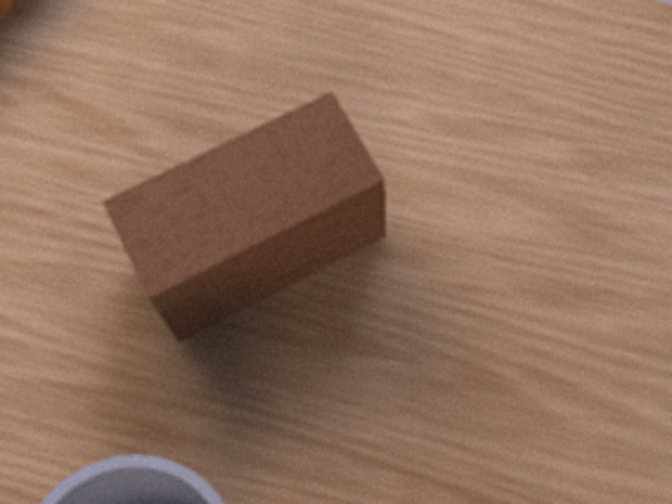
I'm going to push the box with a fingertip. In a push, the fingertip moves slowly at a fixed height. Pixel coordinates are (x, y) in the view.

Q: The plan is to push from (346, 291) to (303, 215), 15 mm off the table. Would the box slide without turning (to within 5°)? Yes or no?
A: No

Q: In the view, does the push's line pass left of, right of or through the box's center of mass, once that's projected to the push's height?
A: Right of it

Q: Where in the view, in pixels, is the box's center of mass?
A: (253, 220)

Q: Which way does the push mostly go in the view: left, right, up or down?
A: up
